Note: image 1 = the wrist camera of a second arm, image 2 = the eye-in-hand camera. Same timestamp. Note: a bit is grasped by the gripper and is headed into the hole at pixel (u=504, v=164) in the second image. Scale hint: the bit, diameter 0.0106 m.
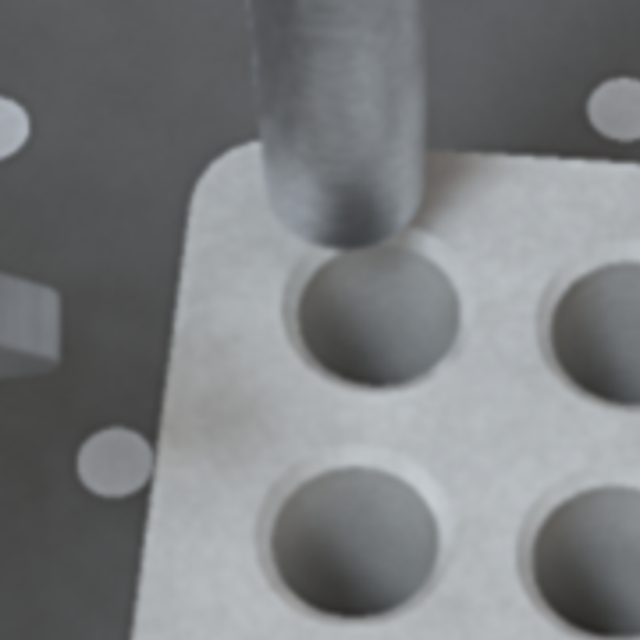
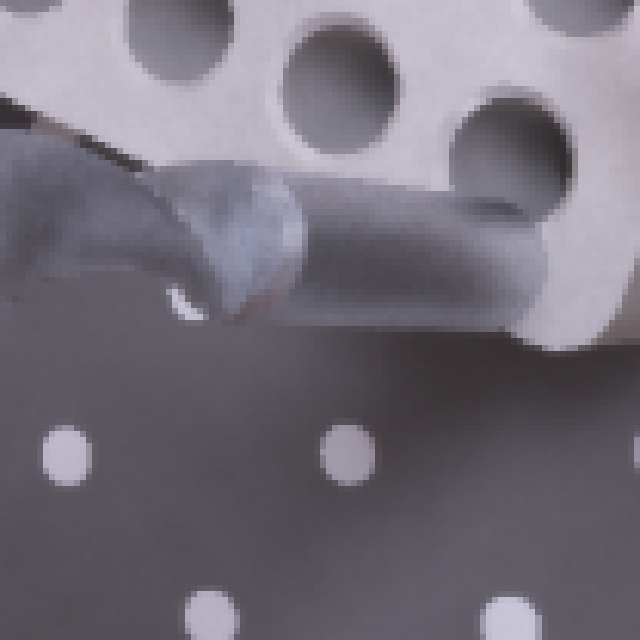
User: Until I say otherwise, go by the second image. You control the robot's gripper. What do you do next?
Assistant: Tilt the bit's rear end 3 degrees down in the image, pivoting on its leading end. Move the bit 8 mm up in the image. Then guide it straight in.
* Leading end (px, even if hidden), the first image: [345, 186]
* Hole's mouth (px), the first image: [378, 306]
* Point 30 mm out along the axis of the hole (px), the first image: [370, 22]
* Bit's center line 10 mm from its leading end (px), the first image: [341, 103]
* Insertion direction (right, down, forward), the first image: [0.02, 0.34, 0.94]
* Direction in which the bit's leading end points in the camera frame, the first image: [0.01, 0.29, 0.96]
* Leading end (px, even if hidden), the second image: [490, 265]
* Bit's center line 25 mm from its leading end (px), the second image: [347, 252]
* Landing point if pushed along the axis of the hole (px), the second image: [502, 265]
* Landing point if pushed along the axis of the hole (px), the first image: [346, 205]

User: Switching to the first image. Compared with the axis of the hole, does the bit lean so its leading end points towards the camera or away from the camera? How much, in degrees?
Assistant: 3 degrees away

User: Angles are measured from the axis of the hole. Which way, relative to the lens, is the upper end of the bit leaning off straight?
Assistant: Toward the lens
